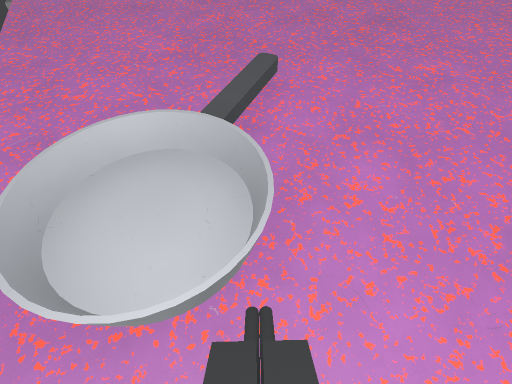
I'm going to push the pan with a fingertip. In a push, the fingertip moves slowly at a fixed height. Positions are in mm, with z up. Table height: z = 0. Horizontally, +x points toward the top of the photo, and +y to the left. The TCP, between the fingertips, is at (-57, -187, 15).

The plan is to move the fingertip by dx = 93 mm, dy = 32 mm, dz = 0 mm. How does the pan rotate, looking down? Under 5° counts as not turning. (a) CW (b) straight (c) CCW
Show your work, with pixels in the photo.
The push goes from (259, 326) to (211, 186).
In the photo, it goes mostly up.
The center of mass is at (158, 199). Projected to the push's height, it's at (156, 194).
The push's line passes right of the center of mass.
Pushing up, right of the center of mass, turns it counterclockwise.
Answer: c

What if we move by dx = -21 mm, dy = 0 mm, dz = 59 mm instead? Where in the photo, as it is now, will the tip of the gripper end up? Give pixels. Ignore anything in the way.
(258, 331)
